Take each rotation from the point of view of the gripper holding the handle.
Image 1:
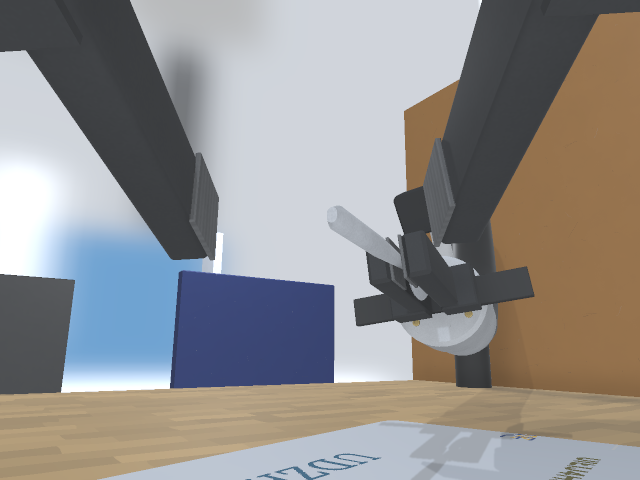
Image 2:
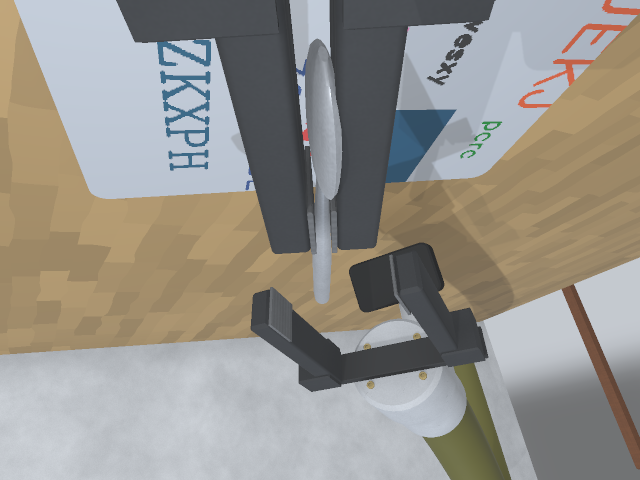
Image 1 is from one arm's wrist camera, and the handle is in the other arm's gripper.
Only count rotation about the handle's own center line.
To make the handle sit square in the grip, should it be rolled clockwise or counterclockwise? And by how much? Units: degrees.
clockwise, 8 deg
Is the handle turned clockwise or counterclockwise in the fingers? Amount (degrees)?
counterclockwise, 8 deg
